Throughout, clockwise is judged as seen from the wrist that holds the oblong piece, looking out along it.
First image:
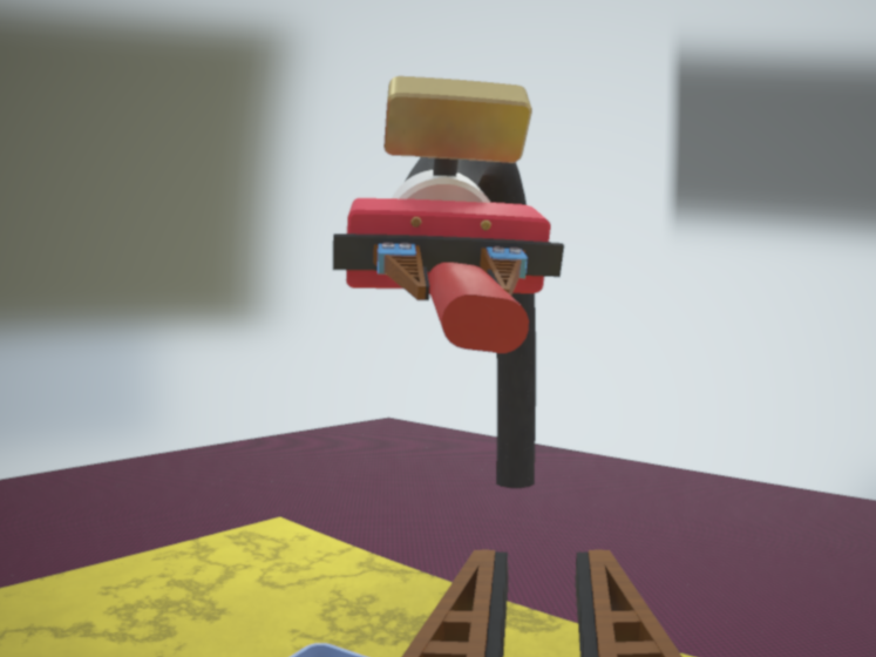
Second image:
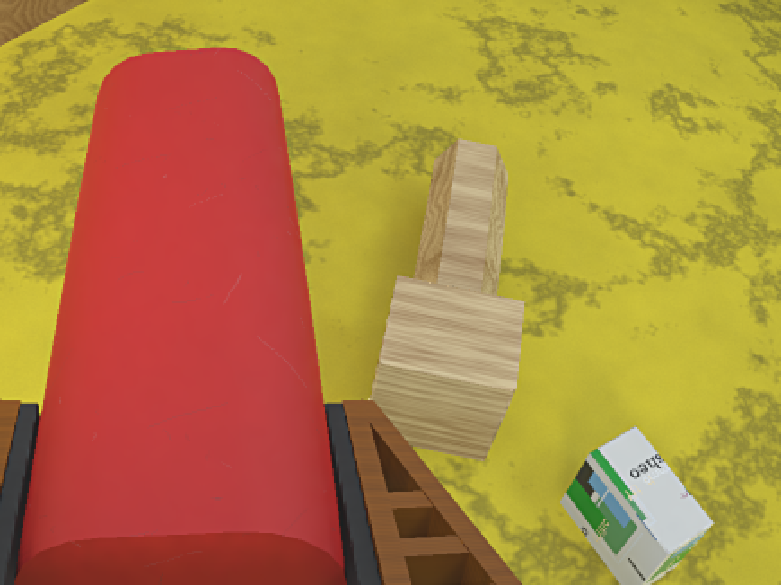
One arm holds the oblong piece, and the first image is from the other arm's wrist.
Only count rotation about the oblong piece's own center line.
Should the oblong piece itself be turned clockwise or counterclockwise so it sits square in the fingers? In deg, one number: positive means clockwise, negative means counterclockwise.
+5
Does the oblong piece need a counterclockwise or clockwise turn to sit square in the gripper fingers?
clockwise
